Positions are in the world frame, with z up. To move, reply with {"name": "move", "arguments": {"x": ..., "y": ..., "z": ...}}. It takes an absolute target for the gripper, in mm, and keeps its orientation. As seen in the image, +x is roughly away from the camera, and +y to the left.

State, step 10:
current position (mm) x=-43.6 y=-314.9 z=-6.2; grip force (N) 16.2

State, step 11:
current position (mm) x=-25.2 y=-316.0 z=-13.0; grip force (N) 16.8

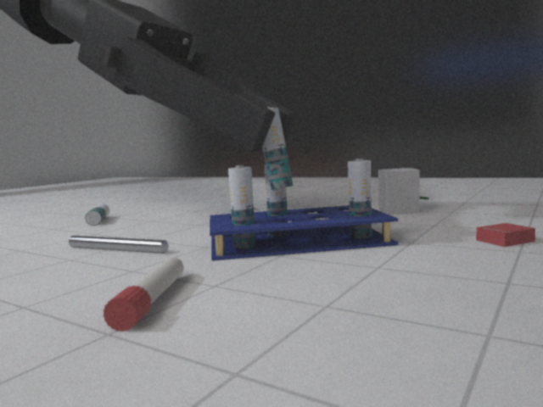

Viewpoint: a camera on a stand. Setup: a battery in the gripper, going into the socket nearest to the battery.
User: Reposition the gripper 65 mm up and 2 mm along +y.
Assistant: {"name": "move", "arguments": {"x": -25.2, "y": -314.0, "z": 52.0}}
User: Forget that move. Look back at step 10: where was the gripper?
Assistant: x=-43.6 y=-314.9 z=-6.2
